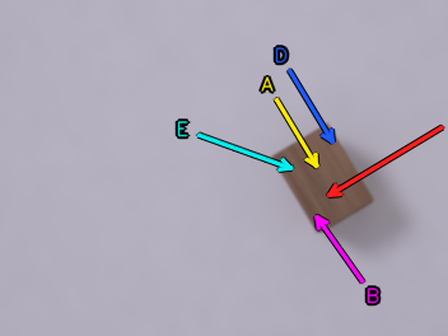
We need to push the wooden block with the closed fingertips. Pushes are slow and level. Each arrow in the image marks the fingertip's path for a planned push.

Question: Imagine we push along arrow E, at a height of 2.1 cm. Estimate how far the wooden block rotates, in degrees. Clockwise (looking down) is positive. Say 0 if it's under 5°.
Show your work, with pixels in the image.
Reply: The push goes from (199, 135) to (290, 168).
In the image, it goes mostly right.
The center of mass is at (325, 181).
The push's line passes through the center of mass.
Pushing right, through the center of mass, slides it with almost no turn.
Answer: 0
